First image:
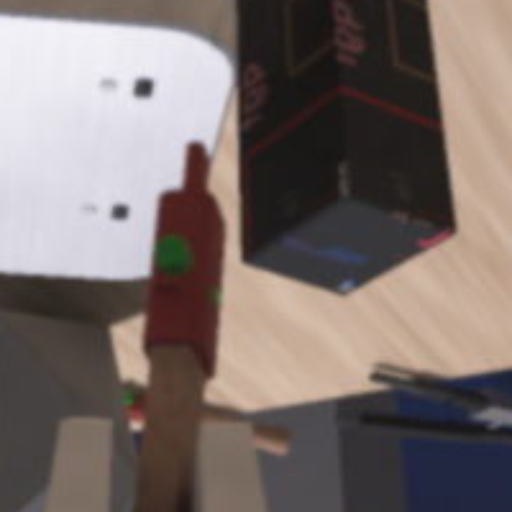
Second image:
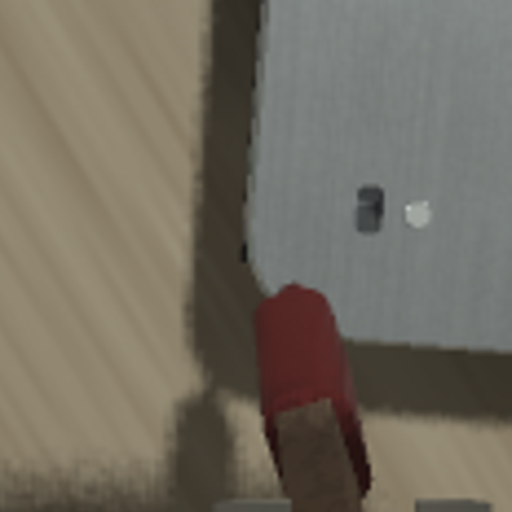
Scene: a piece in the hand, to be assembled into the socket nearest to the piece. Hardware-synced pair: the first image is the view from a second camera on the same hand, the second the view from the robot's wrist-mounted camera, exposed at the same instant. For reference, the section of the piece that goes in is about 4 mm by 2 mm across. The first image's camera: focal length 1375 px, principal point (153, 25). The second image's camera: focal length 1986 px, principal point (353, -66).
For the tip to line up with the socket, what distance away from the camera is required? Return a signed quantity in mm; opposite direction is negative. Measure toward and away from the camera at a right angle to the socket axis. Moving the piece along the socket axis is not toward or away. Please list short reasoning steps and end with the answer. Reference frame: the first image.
The first image: tip at (198, 151), socket at (143, 88)
The second image: tip at (295, 306), socket at (369, 209)
Let g be the gap along the axis, d the offset away from the first image's camera, and s the offset to the right in the first image
s ≈ 5.9 mm
In the first image it looks 6.4 mm out along the axis: 0.83 g + 0.55 d - 0.01 s = 6.4
In the second image it looks 7.1 mm out along the axis: 0.32 g - 0.95 d - 0.01 s = 7.1
Solving: g = 10.4 mm, d = -4.0 mm
Answer: 4.0

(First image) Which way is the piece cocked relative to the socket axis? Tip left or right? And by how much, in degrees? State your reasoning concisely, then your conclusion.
Tip at (198, 151)
30 mm back along its center line: (172, 431)
If it were straight, that would be at (199, 438)
The difference has a component of 27.3 px left
At about 11.16 px/mm, that's 27.3 / 11.16 = 2.4 mm
Its back end leans asin(2.4 / 30) = 5° that way, so its tip points right
Answer: right, 5°

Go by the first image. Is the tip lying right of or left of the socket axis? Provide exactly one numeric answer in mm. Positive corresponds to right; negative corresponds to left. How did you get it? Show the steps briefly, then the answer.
Tip at (198, 151), socket at (143, 88)
Gap along the axis ≈ 10.4 mm
Pushed straight in, it lands at (198, 67)
Its miss has a component of 54.2 px right
Scale that way ≈ 9.21 px/mm
Offset = 54.2 / 9.21 = 5.9 mm
Answer: 5.9

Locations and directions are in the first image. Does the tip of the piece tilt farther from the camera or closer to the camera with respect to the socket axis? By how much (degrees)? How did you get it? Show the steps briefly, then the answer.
If it were straight, the piece would be seen about 59° from end-on
It's seen about 57° from end-on
Its back end leans 59 - 57 = 2° closer to the camera, so its tip points farther from the camera
Answer: farther, 2°

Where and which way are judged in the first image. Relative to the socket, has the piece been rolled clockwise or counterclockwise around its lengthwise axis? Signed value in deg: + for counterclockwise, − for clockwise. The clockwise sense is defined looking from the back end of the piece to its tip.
21

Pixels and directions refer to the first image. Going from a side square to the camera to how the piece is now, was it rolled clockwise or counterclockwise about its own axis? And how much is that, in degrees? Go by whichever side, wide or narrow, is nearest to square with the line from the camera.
Unclear from this view: probably between 9° counterclockwise and 39° counterclockwise. I'd look again from closer, or from another side.
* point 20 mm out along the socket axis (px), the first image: (139, 252)
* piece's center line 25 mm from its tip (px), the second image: (319, 464)
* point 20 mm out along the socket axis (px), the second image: (373, 300)
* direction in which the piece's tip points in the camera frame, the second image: [-0.09, -0.22, 0.97]
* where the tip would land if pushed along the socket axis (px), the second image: (298, 259)

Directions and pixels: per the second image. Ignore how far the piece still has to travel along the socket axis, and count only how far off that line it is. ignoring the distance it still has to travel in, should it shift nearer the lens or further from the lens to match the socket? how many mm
nearer the lens, 4.3 mm

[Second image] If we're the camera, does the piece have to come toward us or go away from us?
toward us
